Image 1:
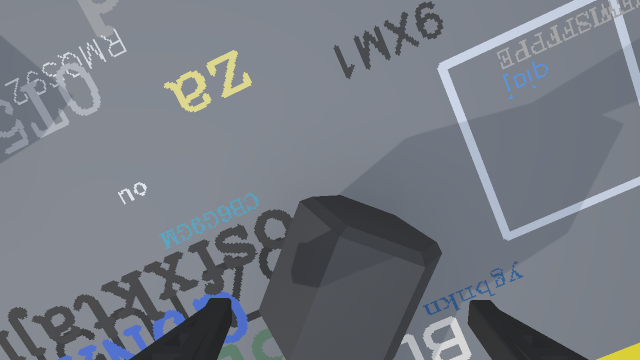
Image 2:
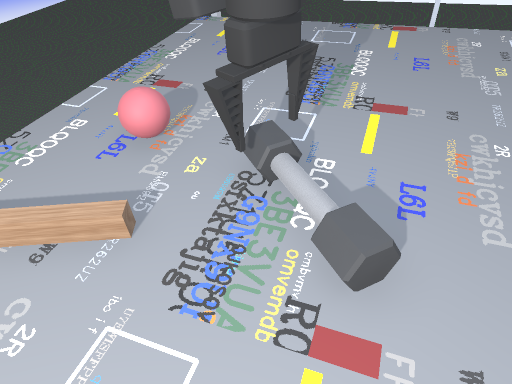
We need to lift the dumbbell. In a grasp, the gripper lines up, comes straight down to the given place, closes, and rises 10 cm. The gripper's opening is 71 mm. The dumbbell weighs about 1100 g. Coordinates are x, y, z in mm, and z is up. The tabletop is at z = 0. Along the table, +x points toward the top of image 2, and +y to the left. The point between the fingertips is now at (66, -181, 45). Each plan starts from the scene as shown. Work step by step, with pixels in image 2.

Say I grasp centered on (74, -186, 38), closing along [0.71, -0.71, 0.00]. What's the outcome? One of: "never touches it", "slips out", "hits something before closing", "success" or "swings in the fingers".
Open fingertips: (249, 148) and (294, 121)
Their height above the table: 38 mm
Way in: clear.
The fingers overlap it by 8 mm from their tips.
They meet a corner or a slope.
That's too steep for friction to hold.
Answer: slips out

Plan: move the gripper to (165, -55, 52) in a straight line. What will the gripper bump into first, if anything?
Path of the gripper's tip: (268, 133) to (165, 91)
Height above the table: 45 mm to 52 mm
After 142 mm, a finger hits the ball at (147, 104).
Answer: The ball

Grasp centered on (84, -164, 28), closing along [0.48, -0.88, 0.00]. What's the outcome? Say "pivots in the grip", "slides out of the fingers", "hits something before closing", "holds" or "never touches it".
Open fingertips: (224, 148) and (280, 128)
Their height above the table: 28 mm
Way in: clear.
The fingers overlap it by 18 mm from their tips.
They meet a corner or a slope.
That's too steep for friction to hold.
Answer: slides out of the fingers

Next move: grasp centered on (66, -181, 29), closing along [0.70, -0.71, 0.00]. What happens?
Open fingertips: (244, 161) and (290, 132)
Their height above the table: 29 mm
Way in: clear.
The fingers overlap it by 17 mm from their tips.
They meet a corner or a slope.
That's too steep for friction to hold.
Answer: It slips out of the fingers as they lift.

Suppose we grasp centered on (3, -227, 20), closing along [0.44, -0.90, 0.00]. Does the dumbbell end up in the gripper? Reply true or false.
Open fingertips: (287, 201) and (350, 176)
Their height above the table: 20 mm
Way in: clear.
The fingers overlap it by 15 mm from their tips.
Width at the pads: 23 mm
Once gripped, the pads press on it head-on.
Weight: about 1100 g
Center of mass: (305, 191), 1 mm horizontally from the middle of where it's gripped
The pads can hold that.
Answer: true
